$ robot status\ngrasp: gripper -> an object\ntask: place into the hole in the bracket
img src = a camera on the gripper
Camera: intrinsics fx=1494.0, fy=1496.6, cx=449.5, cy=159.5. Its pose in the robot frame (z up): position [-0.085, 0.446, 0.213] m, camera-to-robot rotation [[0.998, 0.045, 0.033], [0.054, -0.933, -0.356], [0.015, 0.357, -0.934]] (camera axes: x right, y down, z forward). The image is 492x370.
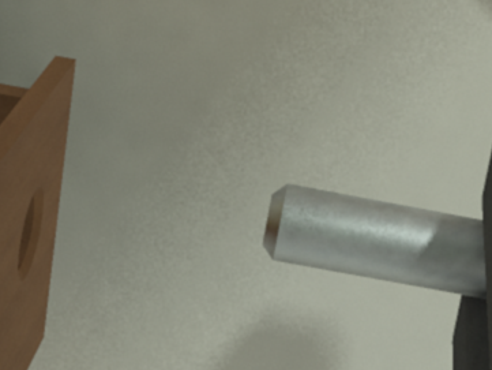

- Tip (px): (267,219)
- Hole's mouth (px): (31,233)
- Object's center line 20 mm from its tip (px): (458,254)
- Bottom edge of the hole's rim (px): (23,273)
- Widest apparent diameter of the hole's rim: 82 px
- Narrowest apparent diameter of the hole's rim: 15 px
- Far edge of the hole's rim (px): (38,233)
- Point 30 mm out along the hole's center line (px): (322,283)
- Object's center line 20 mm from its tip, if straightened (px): (459,253)
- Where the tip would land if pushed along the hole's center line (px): (37,179)

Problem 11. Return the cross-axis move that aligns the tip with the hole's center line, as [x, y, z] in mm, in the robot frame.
[-0.8, -5.8, 0.4]

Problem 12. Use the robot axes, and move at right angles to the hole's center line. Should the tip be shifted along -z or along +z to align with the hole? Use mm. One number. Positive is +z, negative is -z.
0.4

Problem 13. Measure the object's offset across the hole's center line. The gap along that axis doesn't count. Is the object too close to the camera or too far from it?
Too close

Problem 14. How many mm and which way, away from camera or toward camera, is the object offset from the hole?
2.1 mm toward the camera.

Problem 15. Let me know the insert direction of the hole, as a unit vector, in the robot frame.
[-0.99, 0.14, 0.00]

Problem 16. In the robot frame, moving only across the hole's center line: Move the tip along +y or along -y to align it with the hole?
-y
